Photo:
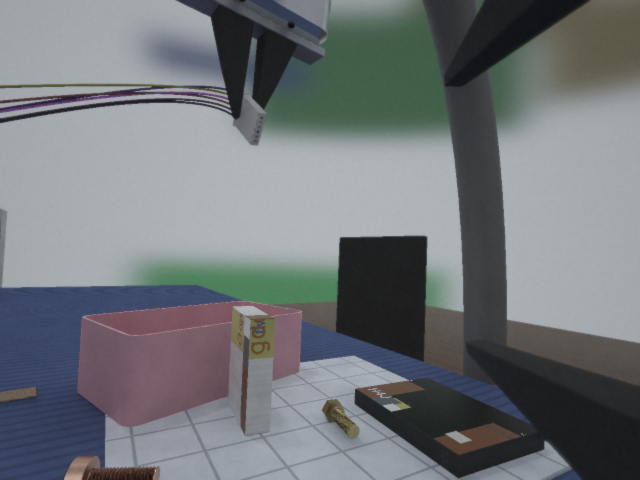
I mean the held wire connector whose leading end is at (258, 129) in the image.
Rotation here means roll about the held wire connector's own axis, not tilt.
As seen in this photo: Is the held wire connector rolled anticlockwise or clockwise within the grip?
anticlockwise
